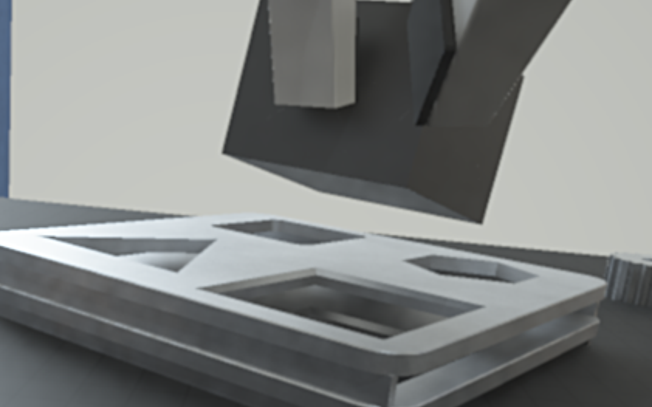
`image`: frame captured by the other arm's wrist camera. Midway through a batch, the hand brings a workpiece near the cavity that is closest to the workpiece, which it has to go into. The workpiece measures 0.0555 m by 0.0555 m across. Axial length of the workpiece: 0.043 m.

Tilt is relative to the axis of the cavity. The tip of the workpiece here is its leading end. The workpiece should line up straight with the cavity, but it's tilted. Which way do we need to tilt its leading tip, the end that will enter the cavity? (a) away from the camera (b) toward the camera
a
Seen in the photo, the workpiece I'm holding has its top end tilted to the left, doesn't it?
No
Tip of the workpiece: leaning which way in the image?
Left
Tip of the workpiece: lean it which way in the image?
Right
